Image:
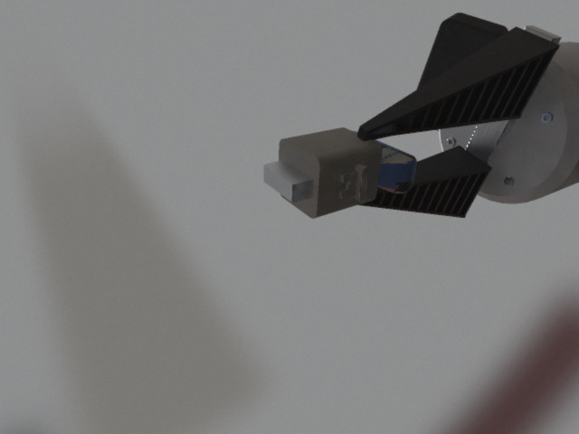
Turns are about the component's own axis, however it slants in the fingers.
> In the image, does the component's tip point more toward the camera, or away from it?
Toward
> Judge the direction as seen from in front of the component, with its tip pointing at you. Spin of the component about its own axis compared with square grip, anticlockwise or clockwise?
Anticlockwise
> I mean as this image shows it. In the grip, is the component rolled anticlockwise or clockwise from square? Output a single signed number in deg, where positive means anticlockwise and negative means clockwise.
13
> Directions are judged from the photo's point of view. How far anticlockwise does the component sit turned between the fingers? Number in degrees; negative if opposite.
13
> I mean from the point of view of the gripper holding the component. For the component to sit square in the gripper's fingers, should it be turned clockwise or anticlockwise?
Anticlockwise
